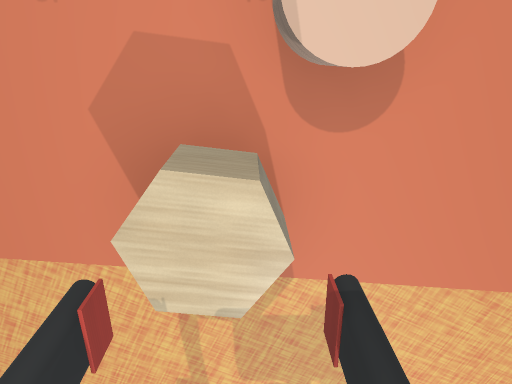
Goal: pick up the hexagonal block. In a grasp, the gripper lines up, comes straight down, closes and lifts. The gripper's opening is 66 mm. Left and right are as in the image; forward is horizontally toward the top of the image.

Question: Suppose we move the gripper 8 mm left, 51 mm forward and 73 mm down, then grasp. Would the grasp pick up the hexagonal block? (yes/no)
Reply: no

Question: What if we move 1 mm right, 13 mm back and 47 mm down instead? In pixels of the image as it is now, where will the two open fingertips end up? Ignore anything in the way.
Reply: [153, 262] and [302, 259]

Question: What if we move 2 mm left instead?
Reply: [100, 308] and [318, 303]
